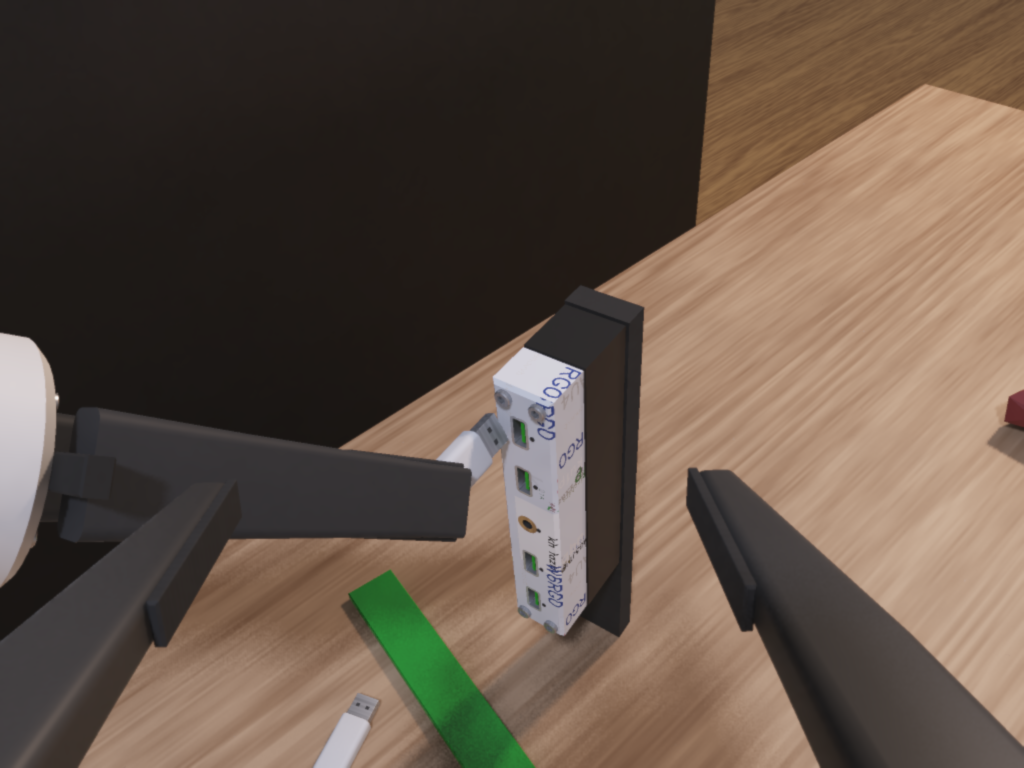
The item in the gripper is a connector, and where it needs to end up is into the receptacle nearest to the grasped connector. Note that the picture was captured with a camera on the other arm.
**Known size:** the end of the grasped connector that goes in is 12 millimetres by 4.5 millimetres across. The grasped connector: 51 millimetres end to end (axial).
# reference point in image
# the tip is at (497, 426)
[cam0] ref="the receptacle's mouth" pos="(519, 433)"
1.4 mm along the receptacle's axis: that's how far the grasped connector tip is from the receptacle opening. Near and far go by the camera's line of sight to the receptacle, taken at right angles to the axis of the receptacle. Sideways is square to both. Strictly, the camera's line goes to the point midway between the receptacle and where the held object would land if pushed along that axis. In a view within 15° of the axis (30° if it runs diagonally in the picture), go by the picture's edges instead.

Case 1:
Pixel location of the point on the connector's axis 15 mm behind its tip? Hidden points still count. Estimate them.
(473, 452)

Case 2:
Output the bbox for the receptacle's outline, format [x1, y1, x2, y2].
[512, 417, 526, 448]

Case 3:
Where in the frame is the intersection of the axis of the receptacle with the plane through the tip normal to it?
(517, 435)

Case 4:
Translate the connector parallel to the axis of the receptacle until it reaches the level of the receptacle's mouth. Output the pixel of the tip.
(499, 423)

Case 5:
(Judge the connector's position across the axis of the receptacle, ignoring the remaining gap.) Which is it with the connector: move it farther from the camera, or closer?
Move it closer to the camera, 4.4 mm.

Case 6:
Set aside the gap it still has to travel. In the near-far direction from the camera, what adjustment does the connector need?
Move it nearer the camera.

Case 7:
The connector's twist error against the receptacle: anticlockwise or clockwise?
The twist error is anticlockwise.

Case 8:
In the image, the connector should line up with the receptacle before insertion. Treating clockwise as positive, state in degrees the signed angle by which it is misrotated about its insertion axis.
-27°

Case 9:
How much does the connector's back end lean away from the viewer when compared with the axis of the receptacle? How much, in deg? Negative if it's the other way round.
-1

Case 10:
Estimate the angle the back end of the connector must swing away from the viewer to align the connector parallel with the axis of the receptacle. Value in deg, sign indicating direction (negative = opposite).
1

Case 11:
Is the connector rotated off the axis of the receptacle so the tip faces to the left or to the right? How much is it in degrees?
left, 1 degree
